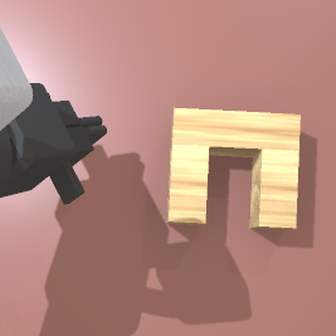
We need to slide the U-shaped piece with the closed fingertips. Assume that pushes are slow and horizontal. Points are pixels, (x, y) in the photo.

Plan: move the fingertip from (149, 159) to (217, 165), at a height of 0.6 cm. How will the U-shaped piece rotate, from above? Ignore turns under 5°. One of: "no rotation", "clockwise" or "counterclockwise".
no rotation
